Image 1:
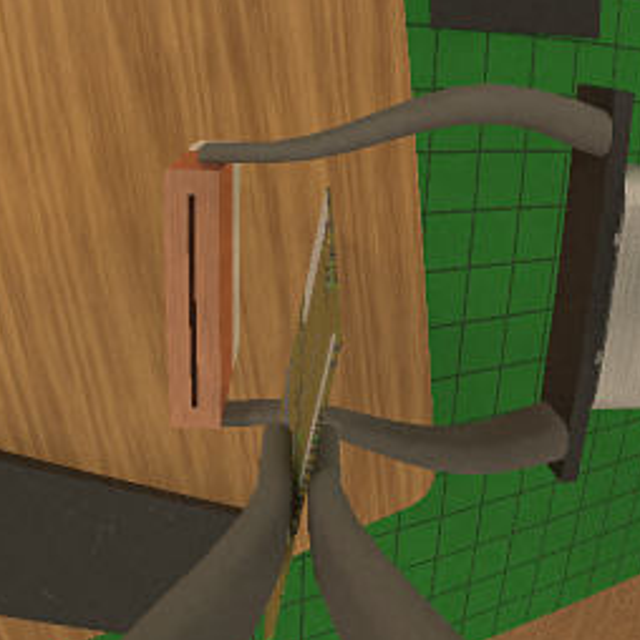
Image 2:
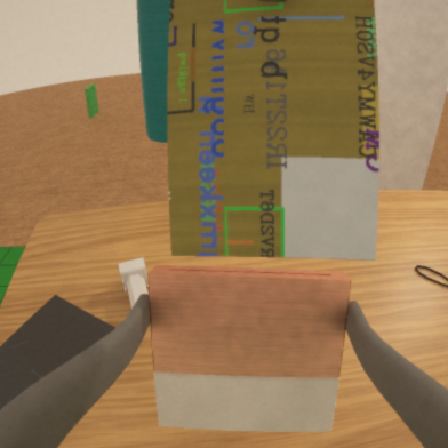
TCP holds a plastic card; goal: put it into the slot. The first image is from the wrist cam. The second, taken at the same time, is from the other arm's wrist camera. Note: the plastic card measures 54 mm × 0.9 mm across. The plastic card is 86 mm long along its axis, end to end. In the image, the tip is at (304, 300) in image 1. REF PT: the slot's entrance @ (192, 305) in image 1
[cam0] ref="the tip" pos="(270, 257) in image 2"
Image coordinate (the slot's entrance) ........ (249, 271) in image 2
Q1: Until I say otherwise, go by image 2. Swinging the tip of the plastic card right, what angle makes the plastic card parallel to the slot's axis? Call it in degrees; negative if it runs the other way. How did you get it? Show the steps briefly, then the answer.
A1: Tip at (270, 257)
50 mm back along its center line: (269, 64)
If it were straight, that would be at (279, 65)
The difference has a component of 9.7 px left
At about 3.99 px/mm, that's 9.7 / 3.99 = 2.4 mm
Its rear end leans asin(2.4 / 50) = 3° that way, so its tip points right
Answer: -3
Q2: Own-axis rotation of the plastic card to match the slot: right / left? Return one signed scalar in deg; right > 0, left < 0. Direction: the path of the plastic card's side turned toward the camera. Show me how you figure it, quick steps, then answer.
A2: Across its tip, its midline runs from (176, 255) to (370, 260)
Matched to the slot, that would run from (172, 259) to (366, 257)
So it's rolled about 9° left
Answer: +9
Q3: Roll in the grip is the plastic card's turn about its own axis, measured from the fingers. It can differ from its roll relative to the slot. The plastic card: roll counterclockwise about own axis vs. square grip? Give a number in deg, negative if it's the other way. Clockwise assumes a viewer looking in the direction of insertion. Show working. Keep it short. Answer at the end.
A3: Across its tip, its midline runs from (176, 255) to (370, 260)
Square in the fingers, that would run from (172, 259) to (366, 257)
So it's rolled about 9° clockwise
Answer: -9
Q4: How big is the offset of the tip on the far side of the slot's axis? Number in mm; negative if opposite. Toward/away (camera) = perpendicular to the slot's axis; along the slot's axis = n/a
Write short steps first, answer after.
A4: Image 2: tip at (270, 257), slot at (249, 271)
Image 1: tip at (304, 300), slot at (192, 305)
Let g be the gap along the axis, d the offset away from image 2's camera, and s the offset to the right in image 2
s ≈ 5.8 mm
In image 2 it looks 4.0 mm out along the axis: 0.97 g + 0.23 d - 0.01 s = 4.0
In image 1 it looks 22.8 mm across the axis (right is positive): -0.93 d - 0.37 s = 22.8
Solving: g = 10.5 mm, d = -26.8 mm
Answer: -26.8
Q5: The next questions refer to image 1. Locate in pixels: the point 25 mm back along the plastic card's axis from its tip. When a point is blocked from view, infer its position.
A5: (302, 343)
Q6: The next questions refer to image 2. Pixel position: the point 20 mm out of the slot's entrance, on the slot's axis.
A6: (252, 211)
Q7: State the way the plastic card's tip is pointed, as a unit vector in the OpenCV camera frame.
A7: [0.01, 0.96, 0.28]
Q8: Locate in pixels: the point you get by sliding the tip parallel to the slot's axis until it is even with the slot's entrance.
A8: (268, 296)
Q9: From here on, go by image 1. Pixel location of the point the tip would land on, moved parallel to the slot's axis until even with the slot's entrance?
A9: (304, 287)
